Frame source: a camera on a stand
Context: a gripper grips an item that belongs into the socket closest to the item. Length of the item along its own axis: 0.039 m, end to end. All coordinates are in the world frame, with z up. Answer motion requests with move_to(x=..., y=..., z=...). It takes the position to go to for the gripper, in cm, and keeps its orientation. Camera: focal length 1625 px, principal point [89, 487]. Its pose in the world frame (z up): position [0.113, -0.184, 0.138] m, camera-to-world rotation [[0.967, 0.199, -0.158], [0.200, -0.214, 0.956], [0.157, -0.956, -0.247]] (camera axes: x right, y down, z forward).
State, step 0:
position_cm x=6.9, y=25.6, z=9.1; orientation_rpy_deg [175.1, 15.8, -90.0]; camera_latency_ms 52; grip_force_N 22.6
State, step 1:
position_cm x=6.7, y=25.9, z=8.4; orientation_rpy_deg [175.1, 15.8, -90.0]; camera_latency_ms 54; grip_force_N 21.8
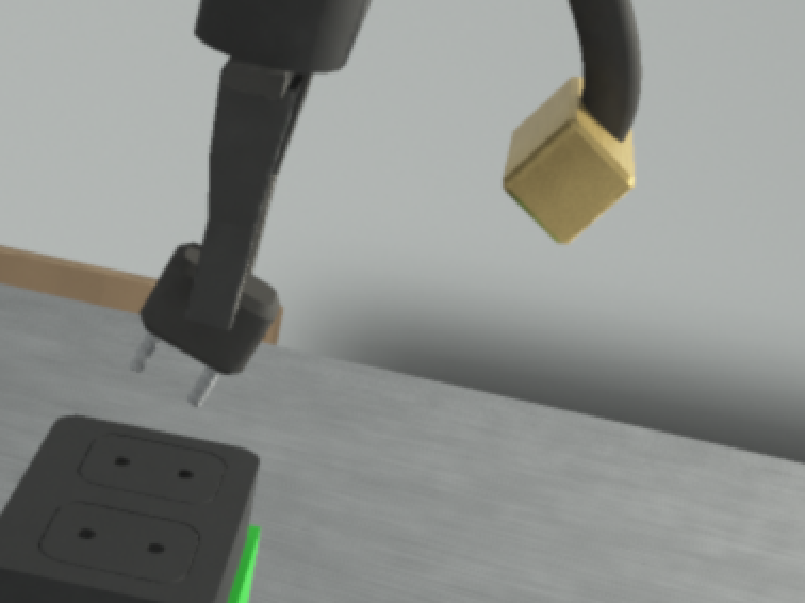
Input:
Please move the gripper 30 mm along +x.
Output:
move_to(x=9.7, y=25.9, z=8.4)
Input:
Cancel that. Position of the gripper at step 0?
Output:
x=6.9, y=25.6, z=9.1
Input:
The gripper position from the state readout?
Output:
x=6.7, y=25.9, z=8.4
